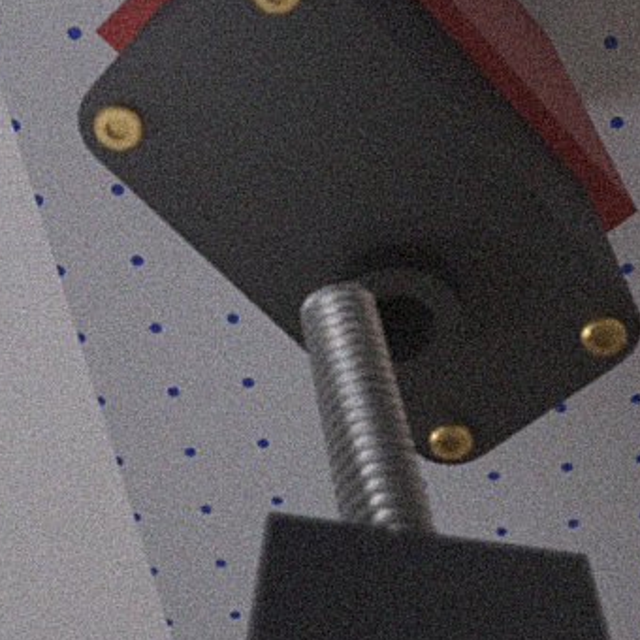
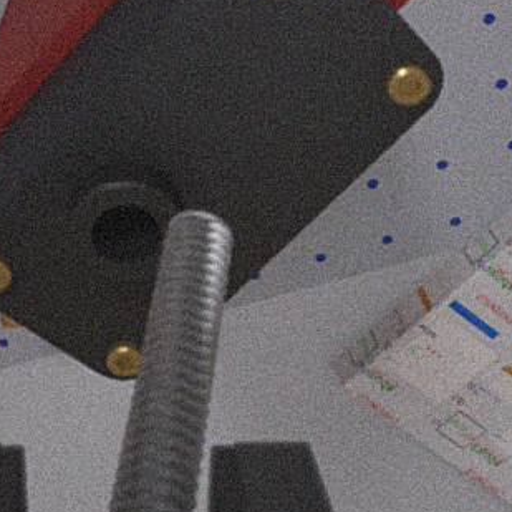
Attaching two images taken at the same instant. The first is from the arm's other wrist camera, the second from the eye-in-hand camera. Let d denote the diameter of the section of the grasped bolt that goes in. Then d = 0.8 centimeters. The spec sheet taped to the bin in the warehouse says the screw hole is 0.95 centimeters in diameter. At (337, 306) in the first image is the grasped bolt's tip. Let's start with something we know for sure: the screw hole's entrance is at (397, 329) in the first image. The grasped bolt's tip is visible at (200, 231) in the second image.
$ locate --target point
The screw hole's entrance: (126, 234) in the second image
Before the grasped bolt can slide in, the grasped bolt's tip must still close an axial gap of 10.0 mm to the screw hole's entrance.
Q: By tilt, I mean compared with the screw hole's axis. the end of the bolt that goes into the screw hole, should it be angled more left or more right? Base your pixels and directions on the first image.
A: right

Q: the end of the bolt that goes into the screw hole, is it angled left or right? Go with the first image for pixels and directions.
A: left

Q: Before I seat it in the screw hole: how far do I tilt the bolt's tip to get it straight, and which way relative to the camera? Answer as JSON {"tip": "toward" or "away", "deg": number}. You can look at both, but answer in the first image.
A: {"tip": "away", "deg": 15}

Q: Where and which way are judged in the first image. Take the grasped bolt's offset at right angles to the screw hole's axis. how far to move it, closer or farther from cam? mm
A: farther, 9.8 mm
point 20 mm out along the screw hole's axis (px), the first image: (398, 455)
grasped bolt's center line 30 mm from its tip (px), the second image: (153, 499)
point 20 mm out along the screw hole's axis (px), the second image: (127, 347)
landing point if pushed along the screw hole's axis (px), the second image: (193, 183)
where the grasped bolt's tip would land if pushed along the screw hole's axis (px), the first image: (342, 255)

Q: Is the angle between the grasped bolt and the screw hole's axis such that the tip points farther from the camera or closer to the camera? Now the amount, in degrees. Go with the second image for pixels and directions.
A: closer, 15°

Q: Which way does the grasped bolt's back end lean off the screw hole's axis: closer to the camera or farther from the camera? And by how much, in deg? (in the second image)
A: farther, 15°
